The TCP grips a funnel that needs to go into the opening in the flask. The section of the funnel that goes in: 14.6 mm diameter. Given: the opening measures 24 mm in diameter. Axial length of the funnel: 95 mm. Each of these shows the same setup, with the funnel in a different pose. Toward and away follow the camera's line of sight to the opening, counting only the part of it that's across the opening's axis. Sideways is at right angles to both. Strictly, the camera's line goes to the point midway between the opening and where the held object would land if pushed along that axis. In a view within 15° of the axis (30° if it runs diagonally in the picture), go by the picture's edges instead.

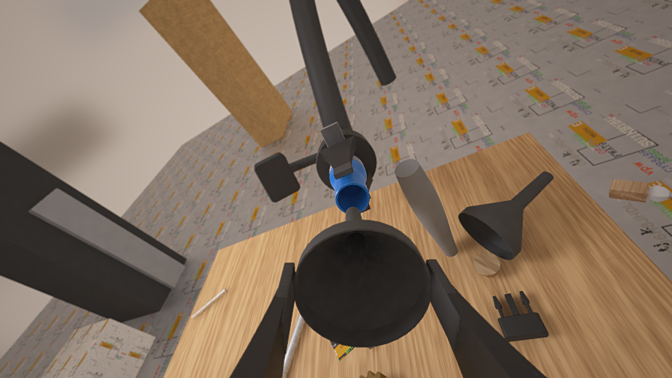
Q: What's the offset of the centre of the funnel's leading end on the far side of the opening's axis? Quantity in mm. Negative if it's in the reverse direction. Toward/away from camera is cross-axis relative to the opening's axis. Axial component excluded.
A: 10.6
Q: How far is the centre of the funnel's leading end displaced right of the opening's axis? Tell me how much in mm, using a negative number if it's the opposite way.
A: -1.9
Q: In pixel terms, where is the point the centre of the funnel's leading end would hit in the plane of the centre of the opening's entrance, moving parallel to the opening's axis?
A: (352, 211)
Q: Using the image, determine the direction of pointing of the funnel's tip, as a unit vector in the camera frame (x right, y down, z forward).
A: [0.04, -0.26, 0.96]
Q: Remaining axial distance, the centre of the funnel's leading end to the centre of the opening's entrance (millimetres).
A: 4.4 mm

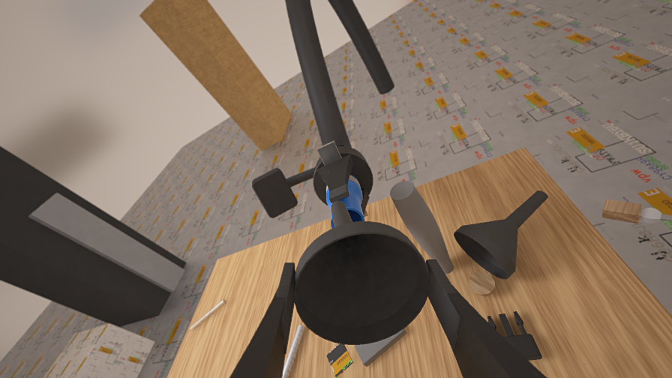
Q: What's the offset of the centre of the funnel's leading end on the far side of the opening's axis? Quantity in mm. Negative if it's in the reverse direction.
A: -15.1
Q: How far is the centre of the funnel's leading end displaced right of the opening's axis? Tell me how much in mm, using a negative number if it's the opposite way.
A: -6.2
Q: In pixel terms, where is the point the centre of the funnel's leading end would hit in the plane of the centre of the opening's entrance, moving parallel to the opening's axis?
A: (338, 207)
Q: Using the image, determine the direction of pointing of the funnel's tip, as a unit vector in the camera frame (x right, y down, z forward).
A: [-0.10, -0.32, 0.94]
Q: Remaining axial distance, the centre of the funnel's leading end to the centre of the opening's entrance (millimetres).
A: 0.7 mm

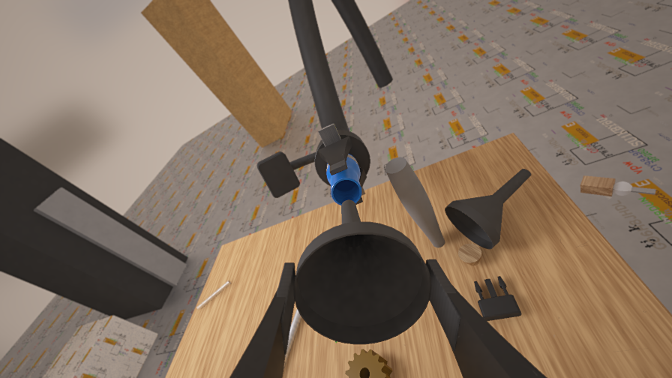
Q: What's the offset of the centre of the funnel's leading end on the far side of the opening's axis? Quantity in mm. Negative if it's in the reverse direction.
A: 0.0
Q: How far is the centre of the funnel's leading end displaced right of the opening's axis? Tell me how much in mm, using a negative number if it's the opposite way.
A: 0.0
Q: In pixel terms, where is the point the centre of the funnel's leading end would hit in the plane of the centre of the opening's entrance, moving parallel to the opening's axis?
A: (346, 192)
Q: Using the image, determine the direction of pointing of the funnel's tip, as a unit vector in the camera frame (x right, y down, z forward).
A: [0.00, -0.33, 0.94]
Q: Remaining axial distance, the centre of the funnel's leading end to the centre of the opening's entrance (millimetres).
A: 30.8 mm

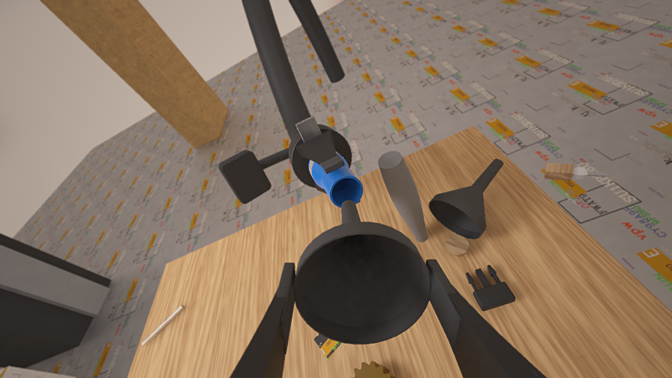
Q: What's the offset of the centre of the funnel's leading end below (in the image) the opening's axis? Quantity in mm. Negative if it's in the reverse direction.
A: 10.8
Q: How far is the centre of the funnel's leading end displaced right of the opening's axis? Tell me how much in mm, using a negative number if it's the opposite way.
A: 0.7
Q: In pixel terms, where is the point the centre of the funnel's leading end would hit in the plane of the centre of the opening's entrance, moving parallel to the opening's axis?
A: (347, 204)
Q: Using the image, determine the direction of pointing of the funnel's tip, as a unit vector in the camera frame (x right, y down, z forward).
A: [0.00, -0.33, 0.94]
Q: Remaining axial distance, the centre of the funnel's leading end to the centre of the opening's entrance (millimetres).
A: 3.8 mm

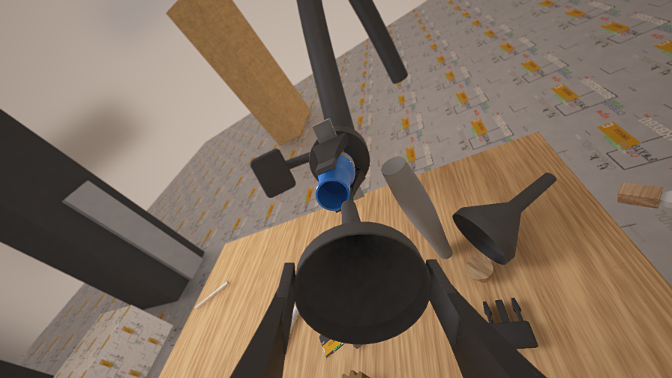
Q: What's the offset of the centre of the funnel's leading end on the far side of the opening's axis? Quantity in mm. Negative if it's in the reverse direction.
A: 7.6
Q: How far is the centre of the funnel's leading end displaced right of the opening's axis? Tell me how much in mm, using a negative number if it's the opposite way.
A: 13.4
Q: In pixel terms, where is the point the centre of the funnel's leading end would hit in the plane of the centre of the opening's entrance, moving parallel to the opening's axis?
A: (348, 205)
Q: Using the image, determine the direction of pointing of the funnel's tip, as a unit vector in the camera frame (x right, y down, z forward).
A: [0.00, -0.33, 0.94]
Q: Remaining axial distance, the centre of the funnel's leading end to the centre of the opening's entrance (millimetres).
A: 2.2 mm

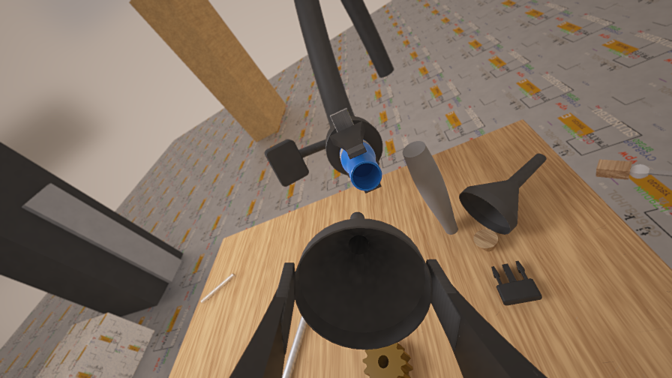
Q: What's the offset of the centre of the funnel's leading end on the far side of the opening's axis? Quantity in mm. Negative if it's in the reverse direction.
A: 20.4
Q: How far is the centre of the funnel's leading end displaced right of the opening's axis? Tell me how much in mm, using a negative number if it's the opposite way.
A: -18.5
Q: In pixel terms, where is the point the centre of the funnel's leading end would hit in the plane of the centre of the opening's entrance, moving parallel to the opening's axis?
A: (353, 203)
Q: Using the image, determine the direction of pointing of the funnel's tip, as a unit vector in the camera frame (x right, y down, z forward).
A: [0.07, -0.21, 0.97]
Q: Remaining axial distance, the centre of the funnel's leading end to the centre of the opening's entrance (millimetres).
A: 29.4 mm

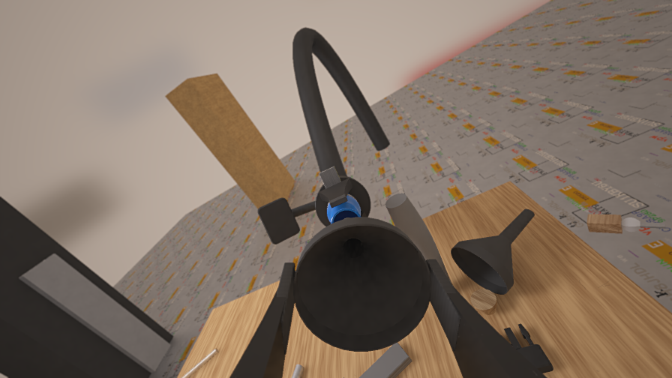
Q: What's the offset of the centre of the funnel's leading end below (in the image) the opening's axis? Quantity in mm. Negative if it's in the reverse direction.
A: -4.0
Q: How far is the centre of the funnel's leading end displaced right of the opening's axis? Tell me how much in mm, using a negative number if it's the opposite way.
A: 0.0
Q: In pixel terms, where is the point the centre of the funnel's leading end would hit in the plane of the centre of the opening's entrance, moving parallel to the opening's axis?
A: (346, 219)
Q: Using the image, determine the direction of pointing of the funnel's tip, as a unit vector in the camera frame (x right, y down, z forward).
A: [-0.01, -0.16, 0.99]
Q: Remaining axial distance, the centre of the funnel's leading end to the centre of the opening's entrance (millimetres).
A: Can't tell exactly when looking along the axis: about 3 to 28 mm. A side view would settle it.

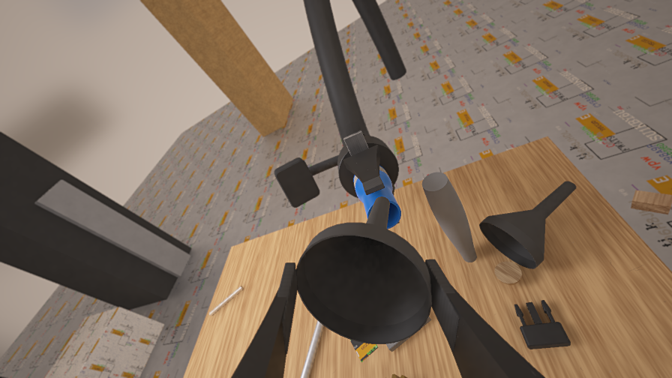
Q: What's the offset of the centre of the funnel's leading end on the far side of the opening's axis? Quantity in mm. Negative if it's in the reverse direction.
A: -13.7
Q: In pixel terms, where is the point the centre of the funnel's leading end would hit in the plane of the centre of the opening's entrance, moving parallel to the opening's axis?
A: (380, 200)
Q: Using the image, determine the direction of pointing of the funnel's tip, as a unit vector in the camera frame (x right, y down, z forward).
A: [0.28, -0.36, 0.89]
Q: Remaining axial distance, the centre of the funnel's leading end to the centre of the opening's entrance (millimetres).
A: 5.5 mm
